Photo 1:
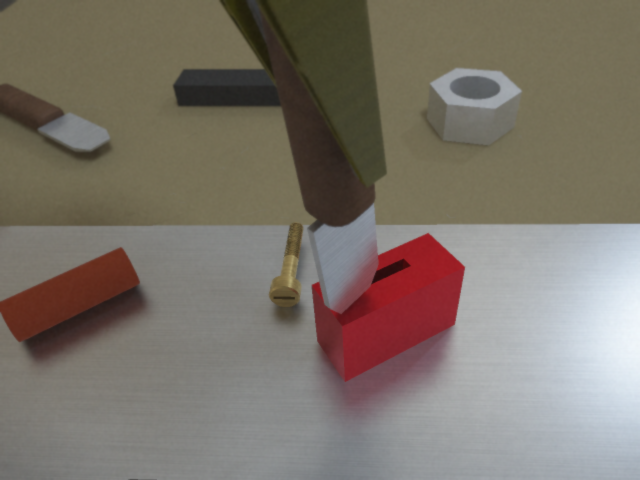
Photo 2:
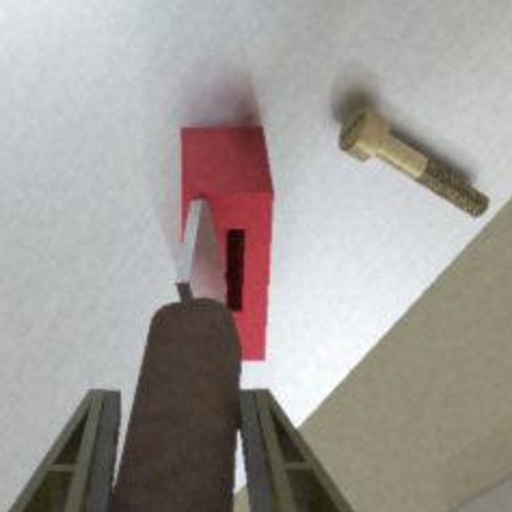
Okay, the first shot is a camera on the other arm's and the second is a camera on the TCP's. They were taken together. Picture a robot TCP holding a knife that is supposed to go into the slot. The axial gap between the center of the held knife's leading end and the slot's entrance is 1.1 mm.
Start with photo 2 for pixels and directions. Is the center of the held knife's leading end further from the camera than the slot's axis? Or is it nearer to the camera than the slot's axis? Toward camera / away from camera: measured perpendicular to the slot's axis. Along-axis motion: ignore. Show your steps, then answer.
Photo 2: tip at (211, 228), slot at (234, 272)
Photo 1: tip at (354, 299), slot at (378, 275)
Let g be the gap along the axis, d the offset away from photo 2's camera, and s the offset to the right in photo 2
s ≈ -4.2 mm
In photo 2 it looks -9.3 mm out along the axis: 0.58 g + 0.81 d + 0.01 s = -9.3
In photo 1 it looks -6.9 mm across the axis (right is positive): 0.78 d - 0.62 s = -6.9
Solving: g = 1.1 mm, d = -12.2 mm
Answer: Nearer
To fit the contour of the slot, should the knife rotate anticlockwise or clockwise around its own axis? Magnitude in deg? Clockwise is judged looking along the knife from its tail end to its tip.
Clockwise, 15°
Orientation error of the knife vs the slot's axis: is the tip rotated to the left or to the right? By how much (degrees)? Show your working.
Tip at (211, 228)
50 mm back along its center line: (193, 361)
If it were straight, that would be at (220, 394)
The difference has a component of 24.8 px to the left
At about 6.16 px/mm, that's 24.8 / 6.16 = 4.0 mm
Its tail end leans asin(4.0 / 50) = 5° that way, so its tip points to the right
Answer: Right, 5°
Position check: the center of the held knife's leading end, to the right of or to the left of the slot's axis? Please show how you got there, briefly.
Tip at (211, 228), slot at (234, 272)
Gap along the axis ≈ 1.1 mm
Pushed straight in, it lands at (211, 225)
Its miss has a component of 19.9 px to the left
Scale that way ≈ 4.79 px/mm
Offset = 19.9 / 4.79 = 4.2 mm
Answer: Left
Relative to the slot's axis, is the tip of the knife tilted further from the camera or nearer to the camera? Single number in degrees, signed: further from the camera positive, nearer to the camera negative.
+8
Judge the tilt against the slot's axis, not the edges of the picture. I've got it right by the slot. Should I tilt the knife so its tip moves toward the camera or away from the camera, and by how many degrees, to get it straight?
Tip toward the camera, 8°
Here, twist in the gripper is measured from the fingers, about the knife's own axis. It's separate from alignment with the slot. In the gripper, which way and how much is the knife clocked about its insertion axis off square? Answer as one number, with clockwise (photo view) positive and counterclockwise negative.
-15°
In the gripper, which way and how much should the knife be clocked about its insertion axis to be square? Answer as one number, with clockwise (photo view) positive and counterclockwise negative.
15°
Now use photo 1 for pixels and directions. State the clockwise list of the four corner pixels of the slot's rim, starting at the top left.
(345, 285), (403, 258), (411, 266), (352, 293)
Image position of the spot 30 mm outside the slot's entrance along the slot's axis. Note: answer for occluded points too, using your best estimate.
(380, 199)
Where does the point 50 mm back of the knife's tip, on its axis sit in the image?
(336, 179)
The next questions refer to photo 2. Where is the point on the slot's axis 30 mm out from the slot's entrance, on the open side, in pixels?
(242, 364)
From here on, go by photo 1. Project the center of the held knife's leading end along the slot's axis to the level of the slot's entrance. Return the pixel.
(354, 301)
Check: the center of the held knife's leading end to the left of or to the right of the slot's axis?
Left
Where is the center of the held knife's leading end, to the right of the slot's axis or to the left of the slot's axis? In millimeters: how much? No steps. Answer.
Left, 7.3 mm
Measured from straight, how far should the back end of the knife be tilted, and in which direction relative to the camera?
8°, away from the camera
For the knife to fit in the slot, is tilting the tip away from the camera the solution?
No
